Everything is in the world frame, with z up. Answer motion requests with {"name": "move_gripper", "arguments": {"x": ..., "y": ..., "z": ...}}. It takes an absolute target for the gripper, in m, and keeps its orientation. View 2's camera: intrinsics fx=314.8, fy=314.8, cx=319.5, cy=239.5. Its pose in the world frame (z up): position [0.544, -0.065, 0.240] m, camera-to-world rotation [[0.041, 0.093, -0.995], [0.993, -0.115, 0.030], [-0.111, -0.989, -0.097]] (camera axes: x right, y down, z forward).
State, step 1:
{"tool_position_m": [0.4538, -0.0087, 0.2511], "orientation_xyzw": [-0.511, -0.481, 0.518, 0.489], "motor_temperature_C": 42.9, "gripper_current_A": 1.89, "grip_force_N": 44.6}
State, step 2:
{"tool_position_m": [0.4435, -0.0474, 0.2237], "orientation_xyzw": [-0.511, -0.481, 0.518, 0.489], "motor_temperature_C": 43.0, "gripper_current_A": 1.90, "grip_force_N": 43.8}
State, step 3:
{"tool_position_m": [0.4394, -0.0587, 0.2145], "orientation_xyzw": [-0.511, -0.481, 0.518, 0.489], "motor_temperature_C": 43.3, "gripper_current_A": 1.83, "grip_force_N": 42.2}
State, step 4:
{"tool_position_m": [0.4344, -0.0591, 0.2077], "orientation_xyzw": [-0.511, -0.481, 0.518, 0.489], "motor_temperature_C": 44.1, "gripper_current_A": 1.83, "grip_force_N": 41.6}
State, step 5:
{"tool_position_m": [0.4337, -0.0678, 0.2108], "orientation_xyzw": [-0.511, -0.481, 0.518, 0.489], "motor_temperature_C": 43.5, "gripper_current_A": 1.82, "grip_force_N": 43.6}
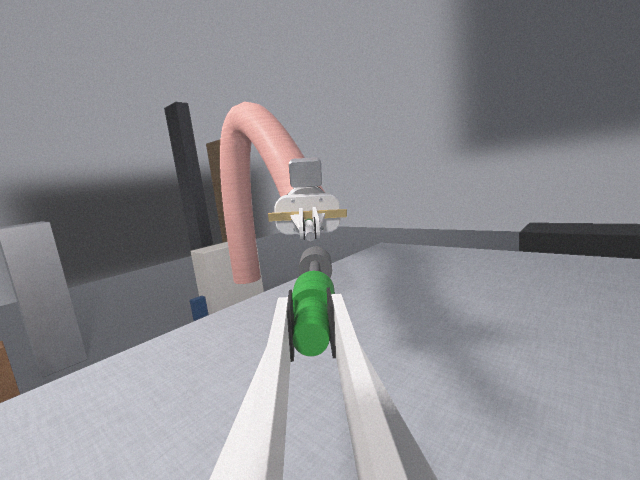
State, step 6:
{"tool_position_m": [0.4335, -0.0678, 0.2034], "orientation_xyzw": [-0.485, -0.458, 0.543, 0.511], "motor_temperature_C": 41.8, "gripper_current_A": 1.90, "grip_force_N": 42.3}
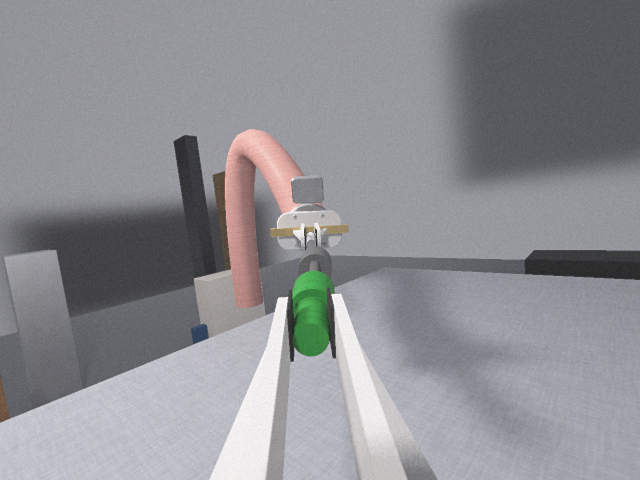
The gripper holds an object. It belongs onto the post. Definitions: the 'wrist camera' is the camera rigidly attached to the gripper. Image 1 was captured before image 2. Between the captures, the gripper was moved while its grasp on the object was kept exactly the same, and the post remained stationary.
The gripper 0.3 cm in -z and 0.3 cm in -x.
{"name": "move_gripper", "arguments": {"x": 0.4305, "y": -0.0678, "z": 0.2004}}
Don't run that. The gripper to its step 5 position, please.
{"name": "move_gripper", "arguments": {"x": 0.4337, "y": -0.0678, "z": 0.2108}}
